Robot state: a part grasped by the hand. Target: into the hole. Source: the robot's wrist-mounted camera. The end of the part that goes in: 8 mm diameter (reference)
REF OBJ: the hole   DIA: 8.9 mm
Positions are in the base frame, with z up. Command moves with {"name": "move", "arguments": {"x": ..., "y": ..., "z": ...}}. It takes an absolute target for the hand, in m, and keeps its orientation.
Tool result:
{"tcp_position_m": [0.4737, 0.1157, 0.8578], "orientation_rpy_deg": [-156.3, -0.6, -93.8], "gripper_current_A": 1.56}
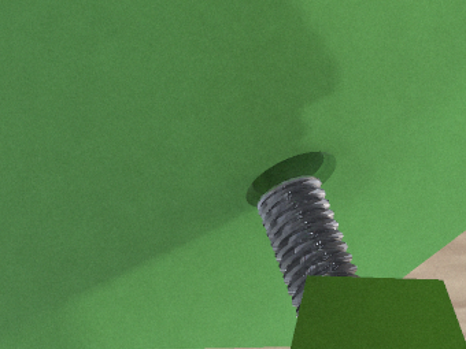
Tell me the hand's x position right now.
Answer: 0.4737 m
